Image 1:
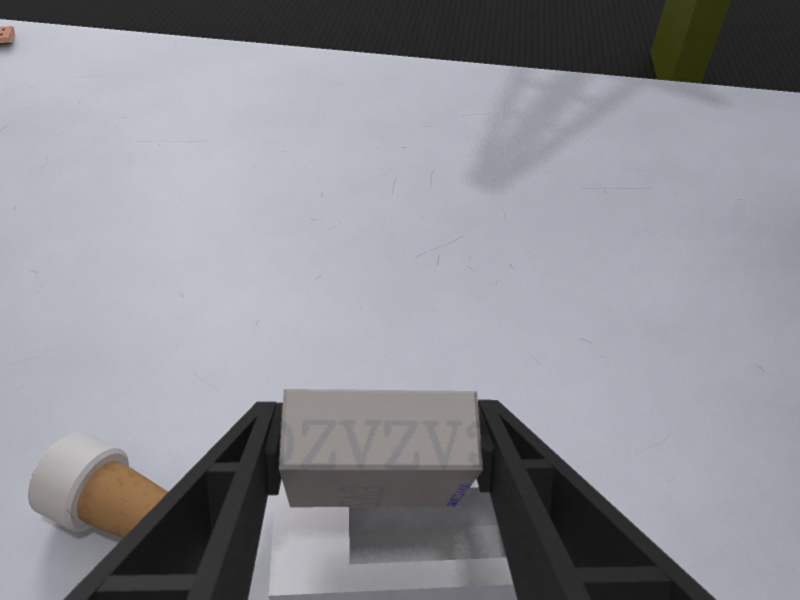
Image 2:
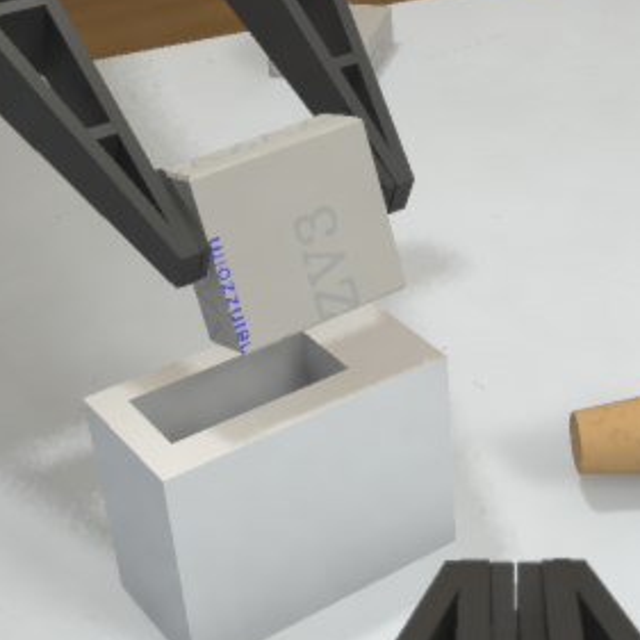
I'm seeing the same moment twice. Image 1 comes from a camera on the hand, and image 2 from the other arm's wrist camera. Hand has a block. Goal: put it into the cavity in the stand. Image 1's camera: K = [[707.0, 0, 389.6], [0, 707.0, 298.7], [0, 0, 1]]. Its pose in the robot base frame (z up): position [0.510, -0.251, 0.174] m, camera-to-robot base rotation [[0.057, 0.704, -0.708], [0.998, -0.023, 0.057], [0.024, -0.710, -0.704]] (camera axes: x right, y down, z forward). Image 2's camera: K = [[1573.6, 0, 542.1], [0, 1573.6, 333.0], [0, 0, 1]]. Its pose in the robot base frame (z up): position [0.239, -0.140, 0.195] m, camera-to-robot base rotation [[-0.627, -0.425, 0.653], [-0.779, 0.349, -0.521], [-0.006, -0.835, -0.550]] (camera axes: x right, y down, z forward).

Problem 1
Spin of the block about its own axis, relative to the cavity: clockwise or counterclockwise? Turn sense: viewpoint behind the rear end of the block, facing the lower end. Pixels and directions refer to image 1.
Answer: Clockwise
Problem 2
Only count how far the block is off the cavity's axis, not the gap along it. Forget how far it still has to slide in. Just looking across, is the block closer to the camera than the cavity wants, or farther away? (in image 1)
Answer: farther away
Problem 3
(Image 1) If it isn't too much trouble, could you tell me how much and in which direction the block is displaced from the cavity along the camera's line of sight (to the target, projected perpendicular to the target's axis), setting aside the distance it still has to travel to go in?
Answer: 3.3 mm away from the camera
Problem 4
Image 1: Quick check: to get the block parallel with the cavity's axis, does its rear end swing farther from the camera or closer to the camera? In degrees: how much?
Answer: 18° farther
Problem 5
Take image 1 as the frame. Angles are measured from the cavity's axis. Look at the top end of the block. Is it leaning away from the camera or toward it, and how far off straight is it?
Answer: Toward the camera, 18 degrees
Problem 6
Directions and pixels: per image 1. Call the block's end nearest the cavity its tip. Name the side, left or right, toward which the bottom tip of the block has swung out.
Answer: left
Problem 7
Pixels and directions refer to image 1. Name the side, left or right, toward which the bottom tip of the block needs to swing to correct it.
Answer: right
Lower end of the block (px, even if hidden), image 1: [372, 473]
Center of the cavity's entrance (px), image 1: [433, 523]
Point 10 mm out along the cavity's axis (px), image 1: [436, 498]
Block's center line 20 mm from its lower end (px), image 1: [378, 445]
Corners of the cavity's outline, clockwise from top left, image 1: [348, 492], [509, 486], [523, 556], [349, 564]
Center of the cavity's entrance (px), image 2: [240, 384]
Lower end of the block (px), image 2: [310, 315]
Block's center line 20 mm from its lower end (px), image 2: [277, 203]
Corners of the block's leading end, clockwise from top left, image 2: [216, 343], [369, 279], [402, 288], [245, 355]
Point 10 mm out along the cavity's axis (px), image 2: [233, 334]
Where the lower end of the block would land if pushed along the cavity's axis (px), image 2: [316, 371]
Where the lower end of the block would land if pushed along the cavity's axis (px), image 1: [372, 503]
